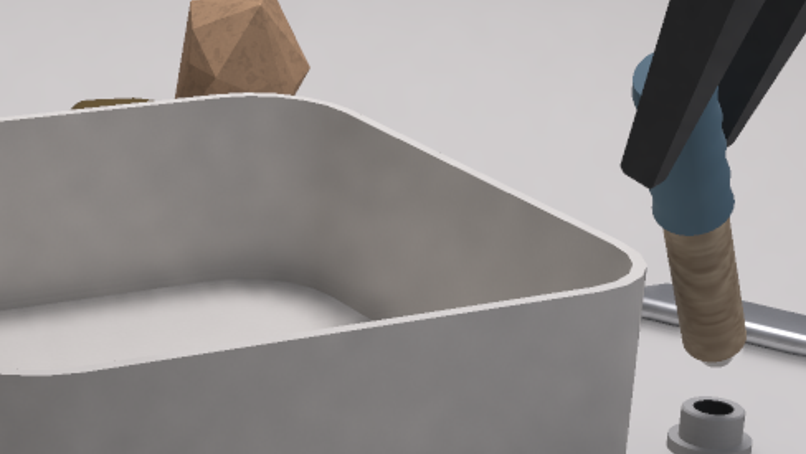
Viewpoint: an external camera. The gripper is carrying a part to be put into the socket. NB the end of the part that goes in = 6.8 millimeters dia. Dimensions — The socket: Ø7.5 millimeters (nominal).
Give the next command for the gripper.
Tilt the part's top 10° right and 32° farther from the camera, pivoting on its bottom. Move the part 0.6 mm right and 1.3 mm farther from the camera. Then slide it straight in.
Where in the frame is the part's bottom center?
x=717, y=354
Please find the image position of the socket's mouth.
x=713, y=407
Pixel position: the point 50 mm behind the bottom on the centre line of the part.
x=689, y=178
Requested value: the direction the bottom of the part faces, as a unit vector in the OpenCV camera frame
[0.23, 0.62, 0.75]
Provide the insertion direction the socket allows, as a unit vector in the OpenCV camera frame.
[-0.05, 0.93, 0.36]
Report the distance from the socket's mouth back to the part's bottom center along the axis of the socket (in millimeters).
11.3 mm
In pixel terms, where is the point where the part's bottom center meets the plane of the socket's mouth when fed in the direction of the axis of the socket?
x=710, y=409
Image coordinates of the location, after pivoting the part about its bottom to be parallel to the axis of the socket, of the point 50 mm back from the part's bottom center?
x=748, y=101
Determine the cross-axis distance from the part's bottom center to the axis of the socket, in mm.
1.4 mm
